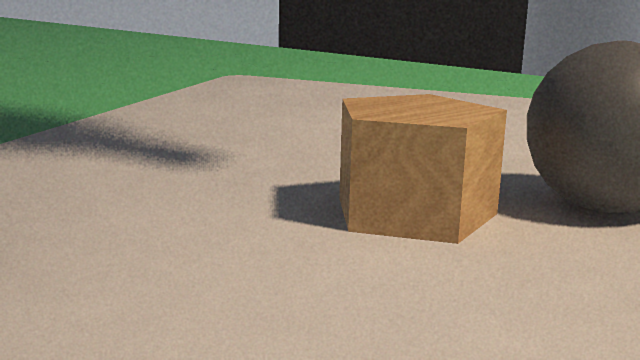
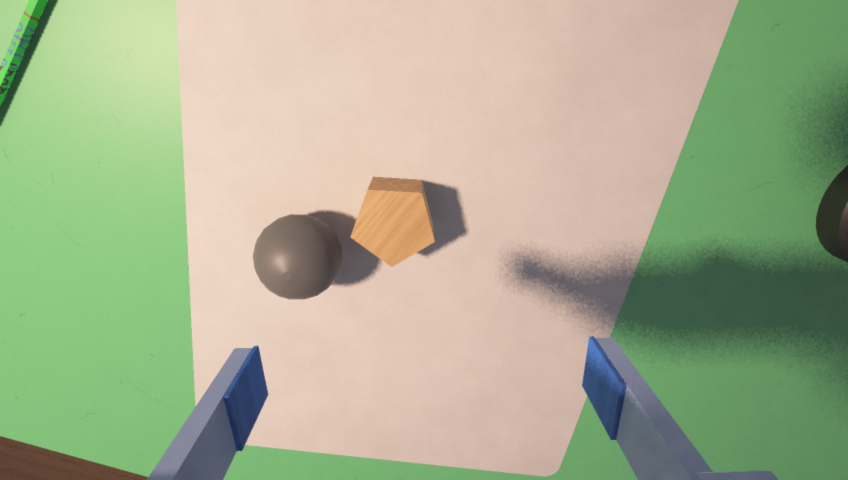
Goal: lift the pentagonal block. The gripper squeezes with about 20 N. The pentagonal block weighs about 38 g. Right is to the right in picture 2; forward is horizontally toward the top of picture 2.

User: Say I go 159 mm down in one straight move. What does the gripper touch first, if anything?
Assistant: The ball
